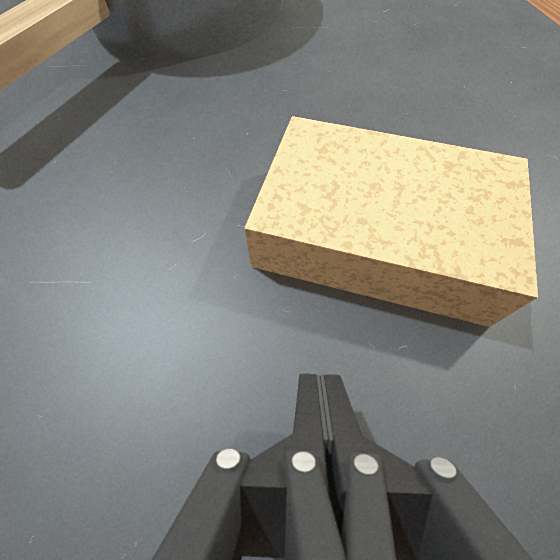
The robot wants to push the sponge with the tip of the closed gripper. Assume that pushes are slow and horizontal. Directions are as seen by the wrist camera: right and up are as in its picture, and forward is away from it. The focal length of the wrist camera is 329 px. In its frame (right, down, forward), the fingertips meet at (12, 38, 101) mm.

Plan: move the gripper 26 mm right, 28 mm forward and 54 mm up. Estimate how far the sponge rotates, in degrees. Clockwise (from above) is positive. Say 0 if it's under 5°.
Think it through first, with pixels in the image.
The push goes from (318, 402) to (375, 238).
In the image, it goes mostly up.
The center of mass is at (384, 214).
The push's line passes through the center of mass.
Pushing up, through the center of mass, slides it with almost no turn.
Answer: 0

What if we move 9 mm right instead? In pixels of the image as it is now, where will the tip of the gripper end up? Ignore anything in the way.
(346, 402)
